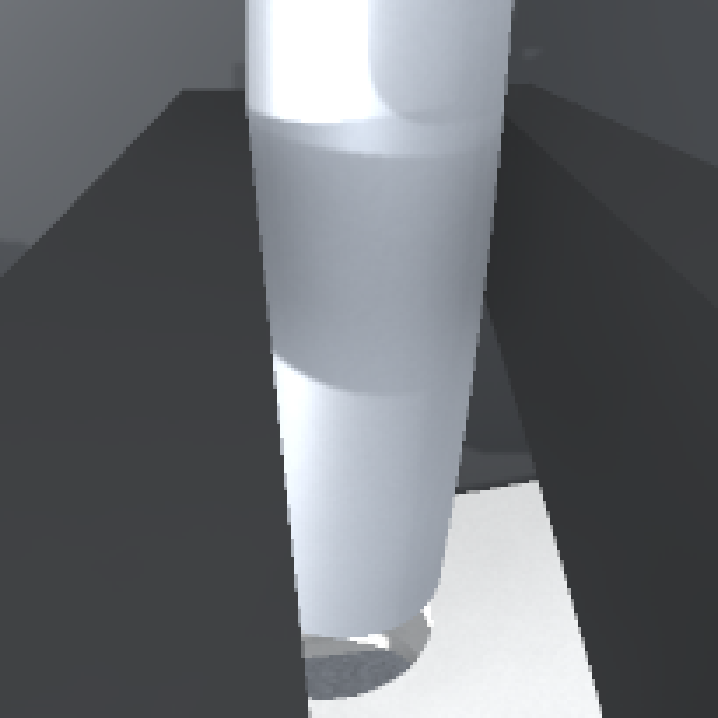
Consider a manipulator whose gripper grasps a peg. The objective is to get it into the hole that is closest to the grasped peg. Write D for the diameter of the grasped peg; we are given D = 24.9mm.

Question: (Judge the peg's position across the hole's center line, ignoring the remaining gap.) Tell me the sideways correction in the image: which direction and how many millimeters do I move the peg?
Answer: Left, 2 mm

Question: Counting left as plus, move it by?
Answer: 2 mm

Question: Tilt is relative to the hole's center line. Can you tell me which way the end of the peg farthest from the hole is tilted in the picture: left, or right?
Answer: Right
